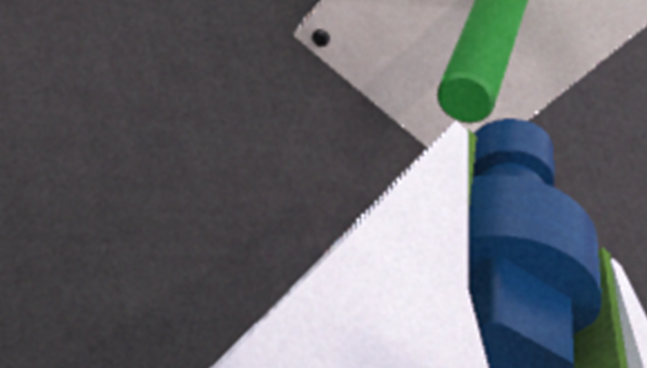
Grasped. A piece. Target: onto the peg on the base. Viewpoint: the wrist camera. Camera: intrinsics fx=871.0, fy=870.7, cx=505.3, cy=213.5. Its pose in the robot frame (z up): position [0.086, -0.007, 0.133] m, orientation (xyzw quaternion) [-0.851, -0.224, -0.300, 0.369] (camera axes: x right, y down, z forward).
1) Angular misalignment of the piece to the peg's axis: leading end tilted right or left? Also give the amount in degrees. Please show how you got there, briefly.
Leading end at (510, 150)
30 mm back along its center line: (507, 282)
If it were straight, that would be at (479, 263)
The difference has a component of 33.4 px right
At about 6.55 px/mm, that's 33.4 / 6.55 = 5.1 mm
Its tail end leans asin(5.1 / 30) = 10° that way, so its leading end points left
Final answer: 10 deg left
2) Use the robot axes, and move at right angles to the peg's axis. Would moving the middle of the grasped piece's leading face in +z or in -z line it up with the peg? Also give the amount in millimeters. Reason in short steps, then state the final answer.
Move right ≈ -10.6 mm, along [0.89, 0.00, 0.46]
Move away from the camera ≈ 0.6 mm, along [0.46, 0.00, -0.89]
z: -10.6 × 0.46 + 0.6 × -0.89 = -5.4 mm
Final answer: 5.4 mm -z
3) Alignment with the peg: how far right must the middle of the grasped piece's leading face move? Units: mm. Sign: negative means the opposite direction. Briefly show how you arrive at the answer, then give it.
Leading end at (510, 150), peg at (465, 100)
Gap along the axis ≈ 11.5 mm
Pushed straight on, it lands at (519, 115)
Its miss has a component of 56.4 px right
Scale that way ≈ 5.34 px/mm
Offset = 56.4 / 5.34 = 10.6 mm
Final answer: -10.6
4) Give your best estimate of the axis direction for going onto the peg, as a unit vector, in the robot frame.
[0.00, 1.00, 0.00]
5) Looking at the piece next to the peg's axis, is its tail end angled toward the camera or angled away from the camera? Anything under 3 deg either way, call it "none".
Away
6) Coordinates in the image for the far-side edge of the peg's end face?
(459, 120)
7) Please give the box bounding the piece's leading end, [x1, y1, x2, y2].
[466, 117, 553, 181]
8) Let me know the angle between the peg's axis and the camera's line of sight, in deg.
34
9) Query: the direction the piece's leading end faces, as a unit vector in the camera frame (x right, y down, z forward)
[0.02, -0.73, 0.68]
